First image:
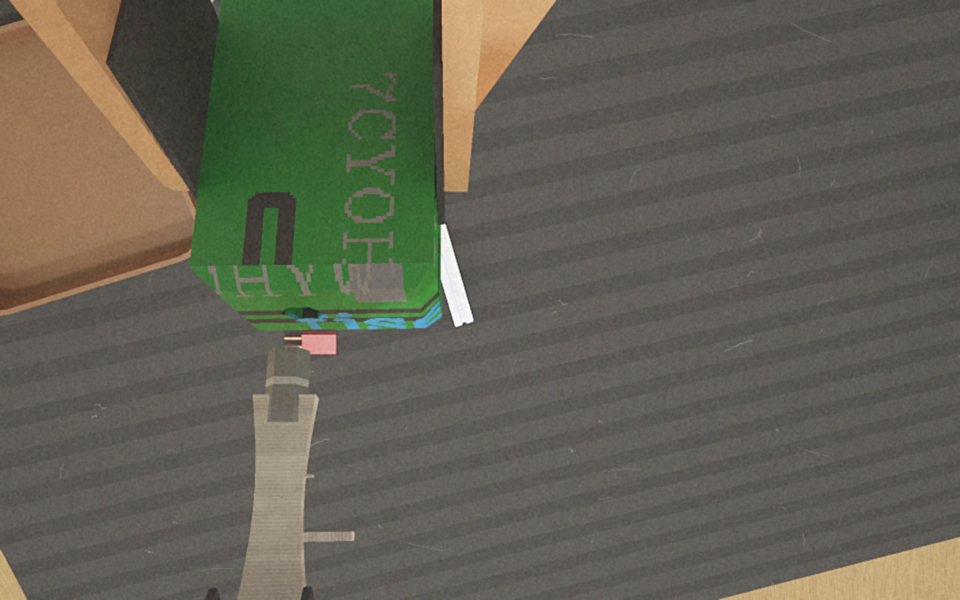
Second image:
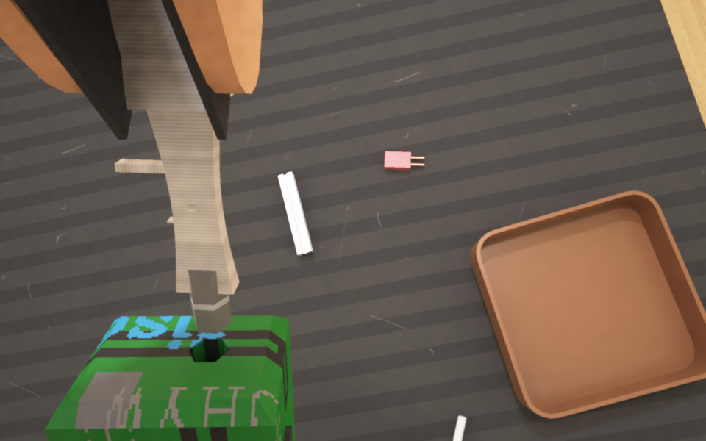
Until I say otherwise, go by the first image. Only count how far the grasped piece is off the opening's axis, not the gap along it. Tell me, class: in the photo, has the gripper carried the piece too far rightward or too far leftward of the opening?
It has carried it too far leftward.
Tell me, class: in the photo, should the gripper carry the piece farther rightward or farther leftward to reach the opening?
It should carry it farther rightward.
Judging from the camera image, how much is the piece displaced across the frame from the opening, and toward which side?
1.2 mm toward the left
